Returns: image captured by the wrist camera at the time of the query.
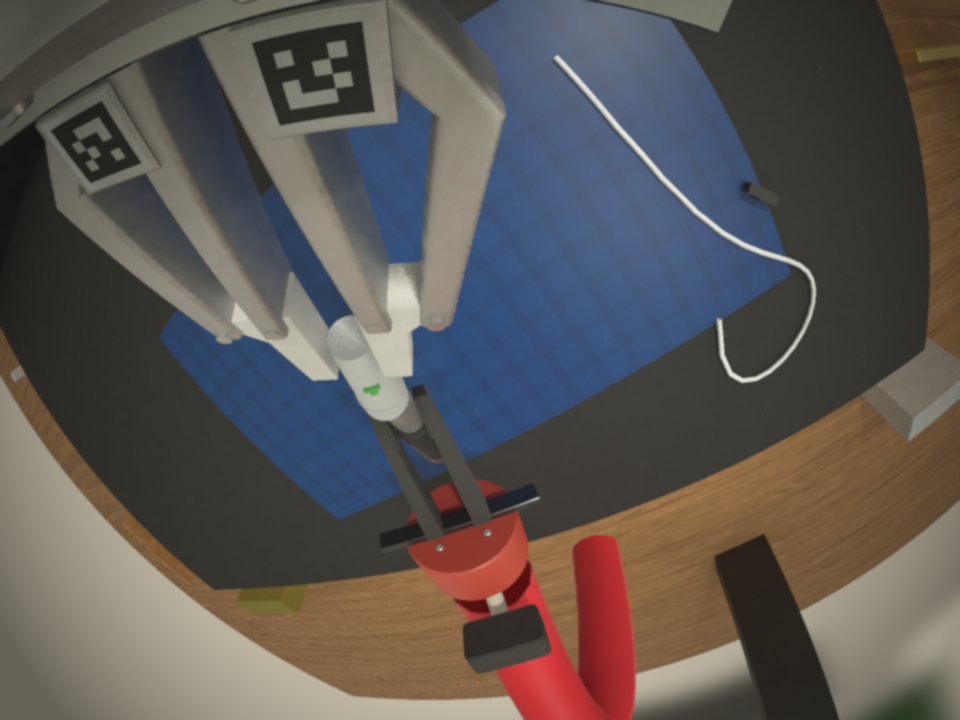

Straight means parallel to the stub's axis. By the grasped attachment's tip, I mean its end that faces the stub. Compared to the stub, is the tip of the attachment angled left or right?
Left.

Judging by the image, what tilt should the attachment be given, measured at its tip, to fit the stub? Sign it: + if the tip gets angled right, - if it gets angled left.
8°

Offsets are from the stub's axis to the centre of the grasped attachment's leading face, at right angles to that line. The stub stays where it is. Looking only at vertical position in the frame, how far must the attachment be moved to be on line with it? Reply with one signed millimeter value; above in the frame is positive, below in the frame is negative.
+1.9 mm

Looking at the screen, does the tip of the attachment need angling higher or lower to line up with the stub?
Lower

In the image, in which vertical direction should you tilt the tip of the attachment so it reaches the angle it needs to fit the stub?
Down

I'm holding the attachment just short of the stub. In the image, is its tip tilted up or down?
Up
